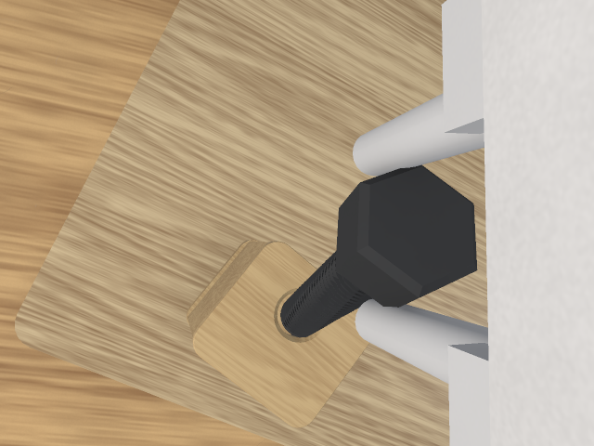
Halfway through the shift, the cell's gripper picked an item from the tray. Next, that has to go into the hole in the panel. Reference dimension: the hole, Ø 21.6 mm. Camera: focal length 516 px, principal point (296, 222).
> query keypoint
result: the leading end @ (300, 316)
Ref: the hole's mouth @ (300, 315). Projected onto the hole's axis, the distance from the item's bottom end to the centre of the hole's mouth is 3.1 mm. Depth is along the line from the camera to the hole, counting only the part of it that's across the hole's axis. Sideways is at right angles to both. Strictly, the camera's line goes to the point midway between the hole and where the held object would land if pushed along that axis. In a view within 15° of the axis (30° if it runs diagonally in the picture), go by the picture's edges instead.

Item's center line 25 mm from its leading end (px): (314, 305)
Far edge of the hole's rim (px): (319, 326)
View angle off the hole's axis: 17°
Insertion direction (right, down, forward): [-0.25, 0.02, 0.97]
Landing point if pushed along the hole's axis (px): (298, 315)
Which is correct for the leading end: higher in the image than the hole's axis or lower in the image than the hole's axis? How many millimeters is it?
Lower, 0.5 mm
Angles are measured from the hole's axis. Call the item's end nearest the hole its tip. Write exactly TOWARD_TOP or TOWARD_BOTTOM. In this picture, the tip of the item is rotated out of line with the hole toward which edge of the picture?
TOWARD_BOTTOM
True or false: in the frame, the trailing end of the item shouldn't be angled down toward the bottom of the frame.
False
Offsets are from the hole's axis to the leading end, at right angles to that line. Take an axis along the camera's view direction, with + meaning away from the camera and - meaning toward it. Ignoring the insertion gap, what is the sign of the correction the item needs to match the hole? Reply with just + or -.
+
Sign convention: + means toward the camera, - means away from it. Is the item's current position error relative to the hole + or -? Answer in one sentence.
The error is +.
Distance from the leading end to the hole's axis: 0.9 mm
